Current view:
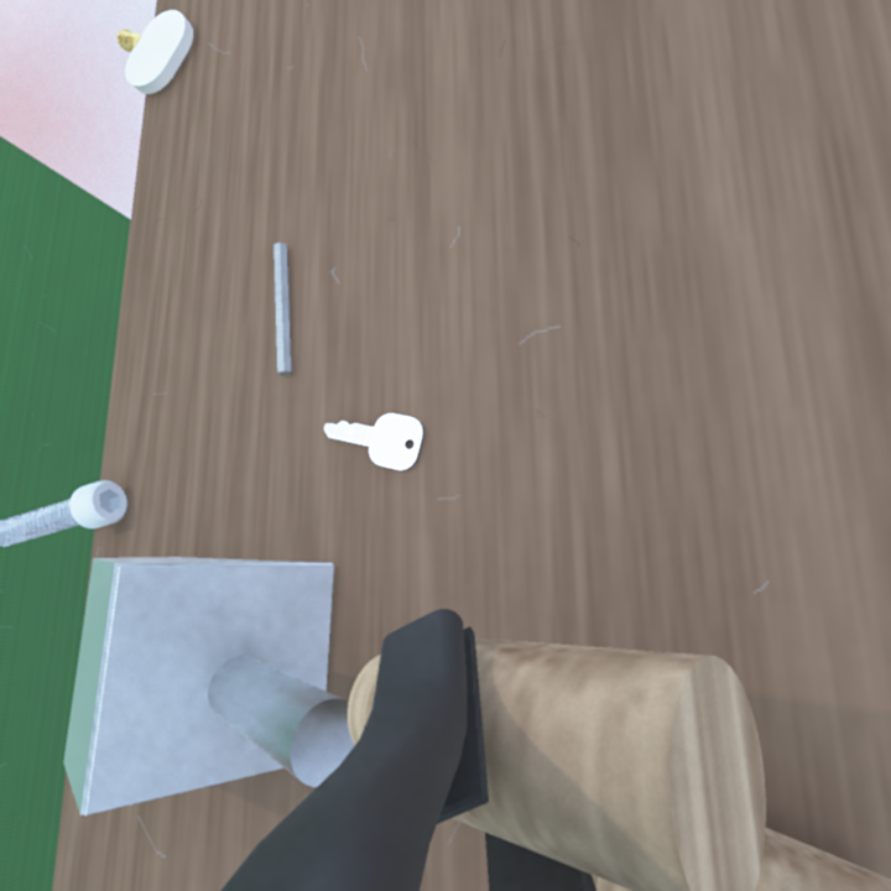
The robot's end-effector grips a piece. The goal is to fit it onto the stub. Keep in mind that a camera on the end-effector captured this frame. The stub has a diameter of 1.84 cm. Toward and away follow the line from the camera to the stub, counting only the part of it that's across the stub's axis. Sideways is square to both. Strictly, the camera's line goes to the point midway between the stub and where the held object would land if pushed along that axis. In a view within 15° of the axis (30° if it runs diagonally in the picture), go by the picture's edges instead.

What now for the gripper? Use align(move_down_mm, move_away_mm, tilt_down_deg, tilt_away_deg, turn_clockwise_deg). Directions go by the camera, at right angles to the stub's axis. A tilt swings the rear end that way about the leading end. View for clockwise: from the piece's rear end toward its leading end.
align(12.2, -2.7, 6, -2, 0)

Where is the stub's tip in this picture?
(328, 741)

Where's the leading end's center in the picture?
(388, 705)

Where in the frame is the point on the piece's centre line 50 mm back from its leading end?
(580, 747)

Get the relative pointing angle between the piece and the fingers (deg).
53 degrees

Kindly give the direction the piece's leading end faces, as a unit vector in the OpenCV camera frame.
[-0.69, 0.20, 0.69]

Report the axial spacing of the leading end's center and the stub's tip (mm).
11.8 mm

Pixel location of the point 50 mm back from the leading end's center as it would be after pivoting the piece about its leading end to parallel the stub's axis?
(566, 780)

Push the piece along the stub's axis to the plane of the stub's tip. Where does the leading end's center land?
(361, 693)

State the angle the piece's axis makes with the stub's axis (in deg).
6 degrees
